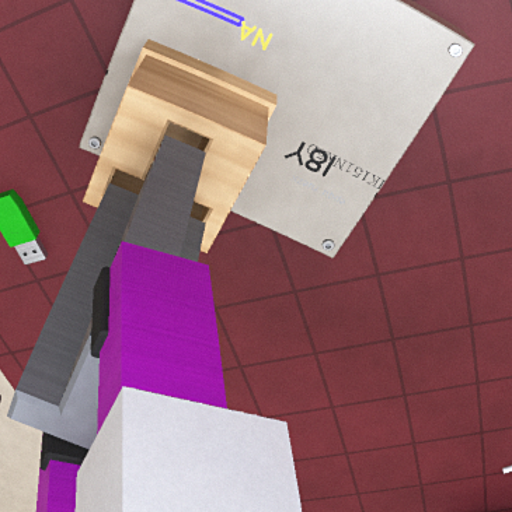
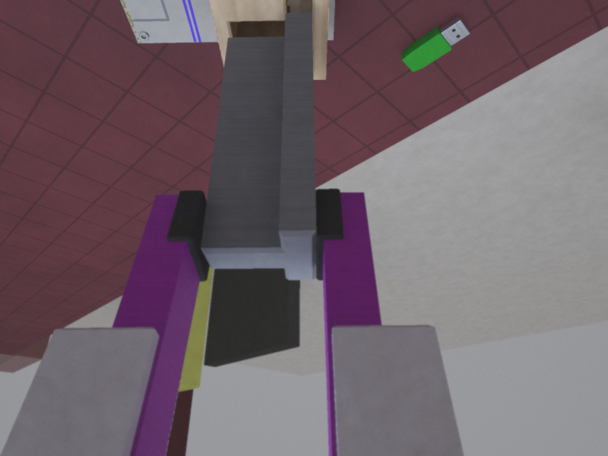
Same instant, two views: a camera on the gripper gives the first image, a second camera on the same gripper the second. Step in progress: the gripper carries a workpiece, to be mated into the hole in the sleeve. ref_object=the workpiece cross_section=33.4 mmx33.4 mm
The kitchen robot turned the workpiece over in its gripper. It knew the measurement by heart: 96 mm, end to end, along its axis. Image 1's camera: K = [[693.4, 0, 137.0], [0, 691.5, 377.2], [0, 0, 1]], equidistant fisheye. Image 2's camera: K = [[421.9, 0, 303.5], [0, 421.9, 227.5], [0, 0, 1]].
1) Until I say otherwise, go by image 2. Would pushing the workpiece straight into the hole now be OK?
Yes. It's lined up and straight, so guide it straight in.
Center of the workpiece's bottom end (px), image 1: (166, 184)
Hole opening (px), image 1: (169, 174)
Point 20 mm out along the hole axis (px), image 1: (159, 204)
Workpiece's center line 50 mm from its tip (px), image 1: (135, 276)
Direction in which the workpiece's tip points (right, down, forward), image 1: [0.19, -0.69, 0.70]
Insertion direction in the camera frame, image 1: [0.19, -0.69, 0.70]
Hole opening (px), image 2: (272, 37)
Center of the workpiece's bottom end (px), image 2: (271, 49)
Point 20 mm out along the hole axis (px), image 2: (270, 70)
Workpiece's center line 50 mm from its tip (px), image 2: (266, 143)
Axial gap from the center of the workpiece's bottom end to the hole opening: 7.5 mm
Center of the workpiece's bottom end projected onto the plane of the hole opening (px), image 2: (272, 37)
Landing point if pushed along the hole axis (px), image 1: (169, 174)
